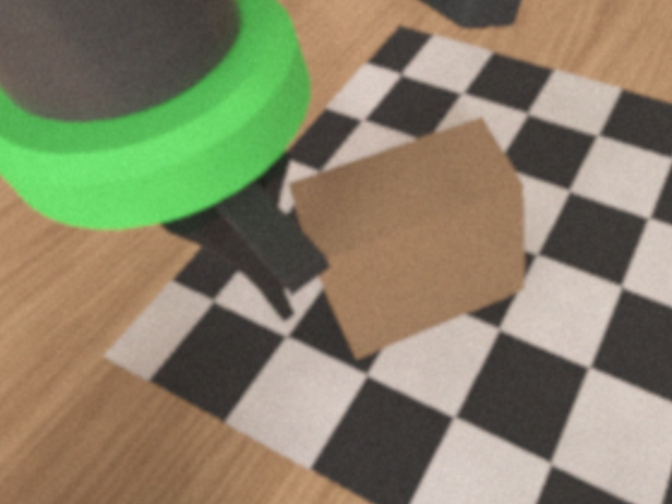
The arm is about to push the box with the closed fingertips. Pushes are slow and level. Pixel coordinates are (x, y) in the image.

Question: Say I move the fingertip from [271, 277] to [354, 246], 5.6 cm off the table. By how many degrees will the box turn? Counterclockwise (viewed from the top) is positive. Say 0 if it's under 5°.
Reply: 0
